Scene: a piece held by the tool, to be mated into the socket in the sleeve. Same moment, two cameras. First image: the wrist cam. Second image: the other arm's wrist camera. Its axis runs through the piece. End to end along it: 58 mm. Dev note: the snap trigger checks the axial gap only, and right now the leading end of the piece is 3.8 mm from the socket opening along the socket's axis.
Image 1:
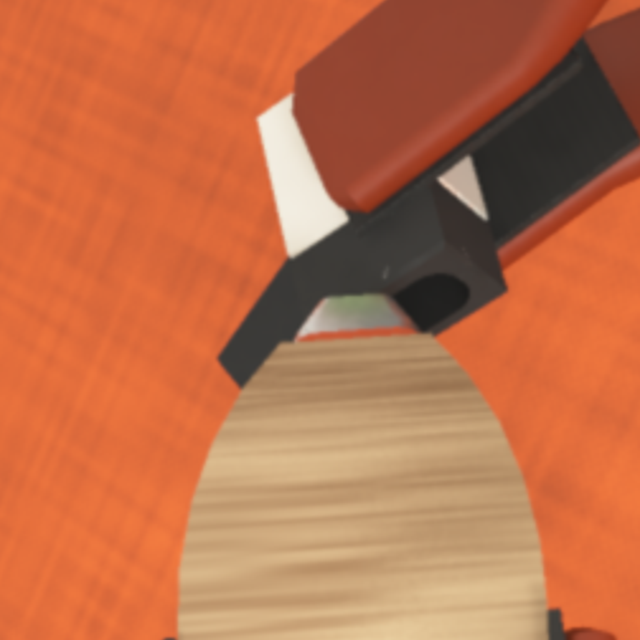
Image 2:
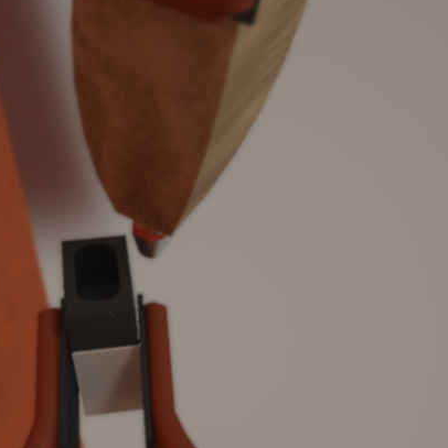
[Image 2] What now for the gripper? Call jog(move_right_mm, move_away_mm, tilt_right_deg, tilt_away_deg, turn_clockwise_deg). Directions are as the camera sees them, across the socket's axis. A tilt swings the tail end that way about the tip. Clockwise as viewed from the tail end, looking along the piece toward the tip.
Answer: jog(-8.0, -0.1, -11, -3, -34)
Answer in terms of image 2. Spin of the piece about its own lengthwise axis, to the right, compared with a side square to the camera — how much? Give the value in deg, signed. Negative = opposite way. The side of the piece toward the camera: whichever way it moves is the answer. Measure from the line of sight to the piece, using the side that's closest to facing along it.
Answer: -20
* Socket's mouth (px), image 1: (408, 314)
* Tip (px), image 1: (357, 309)
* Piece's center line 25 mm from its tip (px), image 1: (370, 570)
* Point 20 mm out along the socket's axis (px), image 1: (461, 520)
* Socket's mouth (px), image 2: (96, 271)
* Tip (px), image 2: (155, 245)
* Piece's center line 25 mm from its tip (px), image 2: (189, 63)
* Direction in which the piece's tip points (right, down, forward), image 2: [-0.19, 0.68, 0.71]
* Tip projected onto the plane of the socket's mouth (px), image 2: (156, 266)
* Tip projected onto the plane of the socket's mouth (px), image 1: (348, 270)
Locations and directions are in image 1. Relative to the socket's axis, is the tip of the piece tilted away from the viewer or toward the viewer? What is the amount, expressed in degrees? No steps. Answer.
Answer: Away, 8°
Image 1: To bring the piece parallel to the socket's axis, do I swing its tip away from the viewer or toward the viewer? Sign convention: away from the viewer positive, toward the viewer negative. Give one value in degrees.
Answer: -8
